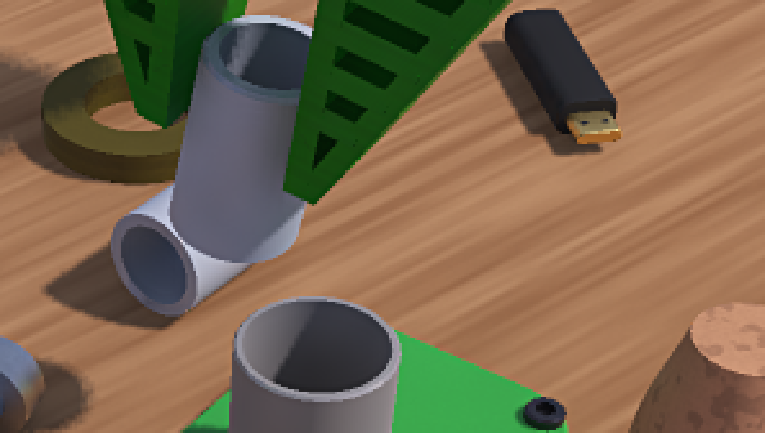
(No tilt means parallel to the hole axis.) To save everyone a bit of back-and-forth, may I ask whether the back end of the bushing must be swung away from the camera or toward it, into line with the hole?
Away

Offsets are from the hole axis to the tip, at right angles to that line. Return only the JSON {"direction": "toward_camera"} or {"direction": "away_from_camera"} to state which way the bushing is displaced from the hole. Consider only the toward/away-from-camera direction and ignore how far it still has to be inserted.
{"direction": "away_from_camera"}

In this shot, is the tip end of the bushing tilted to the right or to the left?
It's tilted to the left.

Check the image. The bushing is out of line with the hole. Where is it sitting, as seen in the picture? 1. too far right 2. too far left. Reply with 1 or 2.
2

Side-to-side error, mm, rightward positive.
-12.6 mm

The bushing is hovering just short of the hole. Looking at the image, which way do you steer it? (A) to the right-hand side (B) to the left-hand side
A
